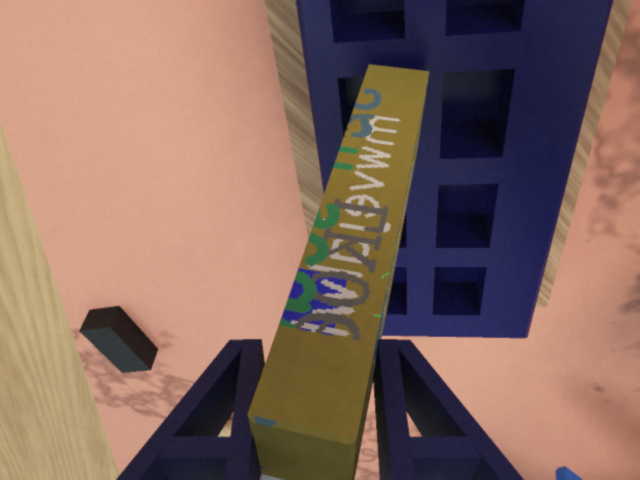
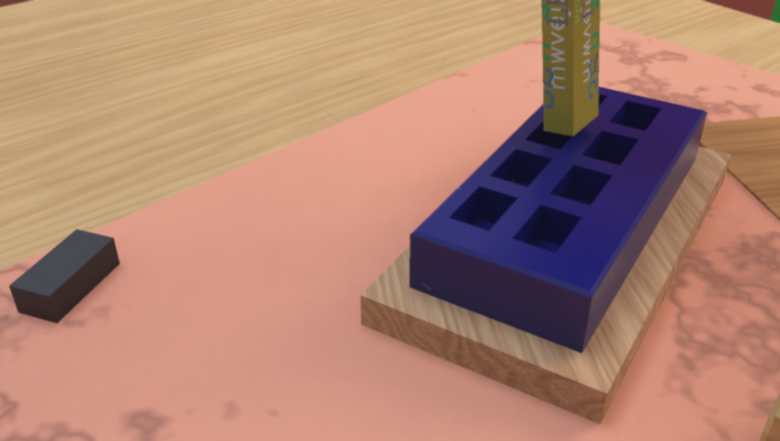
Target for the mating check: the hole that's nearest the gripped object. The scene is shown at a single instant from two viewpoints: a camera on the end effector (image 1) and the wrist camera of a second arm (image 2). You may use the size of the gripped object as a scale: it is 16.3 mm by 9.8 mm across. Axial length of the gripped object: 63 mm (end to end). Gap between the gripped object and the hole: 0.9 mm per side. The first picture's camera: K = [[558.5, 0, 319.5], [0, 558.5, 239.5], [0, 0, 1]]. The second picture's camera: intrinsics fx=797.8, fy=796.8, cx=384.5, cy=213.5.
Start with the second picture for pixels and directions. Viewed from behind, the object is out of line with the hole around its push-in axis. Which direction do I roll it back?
Counterclockwise
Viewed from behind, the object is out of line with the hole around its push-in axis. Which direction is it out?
Clockwise
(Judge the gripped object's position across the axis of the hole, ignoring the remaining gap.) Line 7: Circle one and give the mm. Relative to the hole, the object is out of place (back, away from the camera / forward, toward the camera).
Back, away from the camera, 2.3 mm
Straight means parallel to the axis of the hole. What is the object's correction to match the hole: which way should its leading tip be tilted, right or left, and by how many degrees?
Left, 7 degrees
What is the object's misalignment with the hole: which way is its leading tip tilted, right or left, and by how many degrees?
Right, 7 degrees
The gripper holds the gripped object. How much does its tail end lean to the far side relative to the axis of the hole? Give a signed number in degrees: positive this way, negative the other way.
2
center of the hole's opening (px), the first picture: (373, 121)
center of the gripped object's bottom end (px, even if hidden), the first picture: (394, 109)
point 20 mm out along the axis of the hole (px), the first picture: (368, 193)
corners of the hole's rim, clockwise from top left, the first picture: (337, 77), (405, 74), (405, 160), (345, 161)
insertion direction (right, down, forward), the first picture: [0.10, -0.71, 0.69]
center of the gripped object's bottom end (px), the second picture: (571, 124)
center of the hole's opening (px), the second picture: (553, 132)
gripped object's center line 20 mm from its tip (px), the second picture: (571, 61)
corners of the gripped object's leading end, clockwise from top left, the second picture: (545, 131), (569, 112), (596, 116), (572, 136)
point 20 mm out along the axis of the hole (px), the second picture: (561, 71)
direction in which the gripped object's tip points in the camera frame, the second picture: [0.12, 0.86, 0.50]
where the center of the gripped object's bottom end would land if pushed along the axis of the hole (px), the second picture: (570, 130)
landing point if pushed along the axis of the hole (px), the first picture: (394, 102)
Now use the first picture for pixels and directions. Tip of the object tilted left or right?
Right
